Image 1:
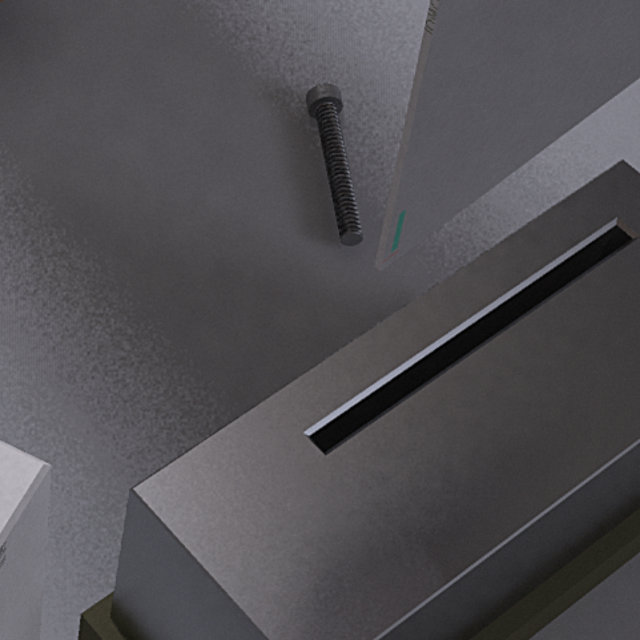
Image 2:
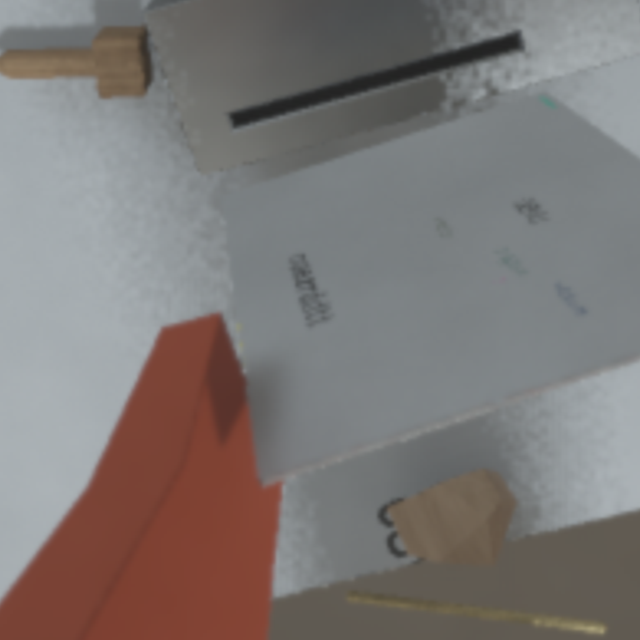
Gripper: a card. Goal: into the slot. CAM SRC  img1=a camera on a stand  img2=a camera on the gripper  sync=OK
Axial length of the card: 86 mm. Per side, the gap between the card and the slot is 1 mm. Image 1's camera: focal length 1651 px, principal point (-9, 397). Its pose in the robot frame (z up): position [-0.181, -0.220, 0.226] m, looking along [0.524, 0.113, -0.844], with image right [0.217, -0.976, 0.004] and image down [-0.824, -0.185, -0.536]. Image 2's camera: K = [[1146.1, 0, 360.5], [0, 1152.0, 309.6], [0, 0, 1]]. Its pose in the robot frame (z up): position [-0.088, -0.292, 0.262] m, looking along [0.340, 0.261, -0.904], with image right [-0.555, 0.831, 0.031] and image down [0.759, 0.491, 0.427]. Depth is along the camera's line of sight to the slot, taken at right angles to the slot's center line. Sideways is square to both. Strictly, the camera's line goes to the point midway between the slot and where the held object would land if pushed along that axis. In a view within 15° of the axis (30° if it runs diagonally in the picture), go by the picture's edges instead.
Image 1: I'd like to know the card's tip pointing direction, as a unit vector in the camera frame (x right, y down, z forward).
[0.09, 0.46, 0.88]
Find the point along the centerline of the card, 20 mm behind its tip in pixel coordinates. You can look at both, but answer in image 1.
(601, 13)
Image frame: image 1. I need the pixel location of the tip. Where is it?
(558, 134)
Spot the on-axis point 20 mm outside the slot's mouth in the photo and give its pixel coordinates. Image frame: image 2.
(378, 111)
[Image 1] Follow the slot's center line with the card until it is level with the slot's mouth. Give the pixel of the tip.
(474, 326)
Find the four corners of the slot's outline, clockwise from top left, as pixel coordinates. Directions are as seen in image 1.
(309, 433), (617, 221), (634, 235), (326, 450)
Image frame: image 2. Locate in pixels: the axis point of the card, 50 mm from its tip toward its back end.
(455, 253)
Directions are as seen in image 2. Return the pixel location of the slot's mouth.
(373, 82)
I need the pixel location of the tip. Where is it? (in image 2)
(384, 145)
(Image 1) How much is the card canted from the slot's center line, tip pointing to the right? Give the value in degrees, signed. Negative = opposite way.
3
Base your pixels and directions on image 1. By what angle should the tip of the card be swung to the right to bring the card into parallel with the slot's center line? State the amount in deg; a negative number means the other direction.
-3
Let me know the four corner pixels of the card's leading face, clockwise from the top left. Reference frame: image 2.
(229, 193), (536, 93), (537, 98), (230, 198)
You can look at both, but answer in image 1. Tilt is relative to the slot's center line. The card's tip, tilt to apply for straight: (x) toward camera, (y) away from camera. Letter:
x
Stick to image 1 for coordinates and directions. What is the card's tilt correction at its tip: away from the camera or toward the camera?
The tip needs 7° toward the camera.
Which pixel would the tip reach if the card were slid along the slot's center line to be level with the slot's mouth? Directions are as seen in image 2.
(374, 86)
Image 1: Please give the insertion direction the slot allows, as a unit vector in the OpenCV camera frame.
[0.00, 0.54, 0.84]
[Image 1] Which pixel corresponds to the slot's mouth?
(478, 330)
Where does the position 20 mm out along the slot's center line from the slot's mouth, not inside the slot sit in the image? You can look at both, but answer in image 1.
(520, 234)
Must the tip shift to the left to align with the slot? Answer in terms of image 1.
No
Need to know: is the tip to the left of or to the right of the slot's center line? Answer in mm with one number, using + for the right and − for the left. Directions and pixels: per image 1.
-0.6
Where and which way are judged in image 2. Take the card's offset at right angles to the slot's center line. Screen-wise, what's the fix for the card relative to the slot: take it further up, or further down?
Take it further up on the screen.
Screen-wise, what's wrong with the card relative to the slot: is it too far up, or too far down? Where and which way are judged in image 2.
It's too far down on the screen.
